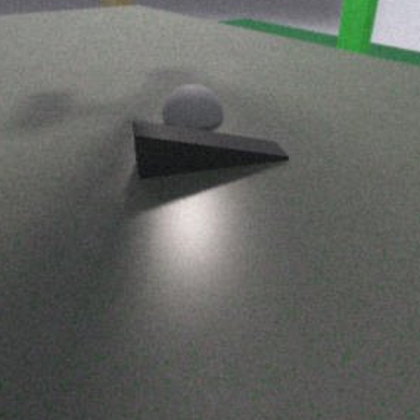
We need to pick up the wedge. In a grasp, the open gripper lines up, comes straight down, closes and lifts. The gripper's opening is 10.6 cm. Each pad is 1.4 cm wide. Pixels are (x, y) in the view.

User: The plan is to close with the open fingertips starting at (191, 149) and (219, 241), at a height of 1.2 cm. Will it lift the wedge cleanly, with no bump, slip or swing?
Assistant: No
